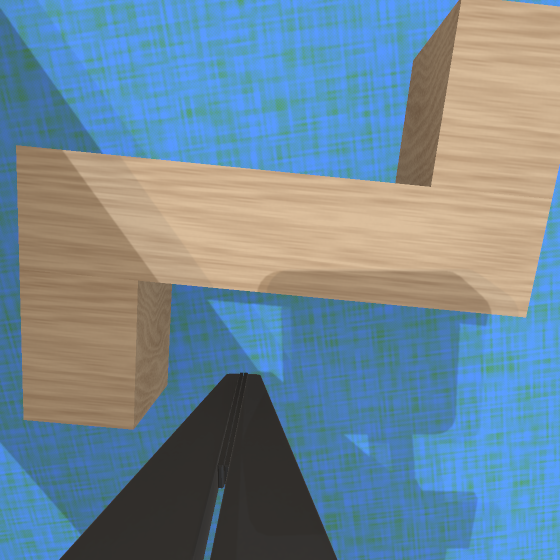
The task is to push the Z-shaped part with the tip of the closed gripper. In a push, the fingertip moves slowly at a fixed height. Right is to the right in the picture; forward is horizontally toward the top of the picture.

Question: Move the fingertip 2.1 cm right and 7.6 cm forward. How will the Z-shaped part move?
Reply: It slides along with almost no turn.

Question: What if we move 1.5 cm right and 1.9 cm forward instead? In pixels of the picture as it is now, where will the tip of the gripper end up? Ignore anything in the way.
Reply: (291, 322)

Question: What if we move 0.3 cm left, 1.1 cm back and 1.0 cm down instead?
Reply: (240, 394)
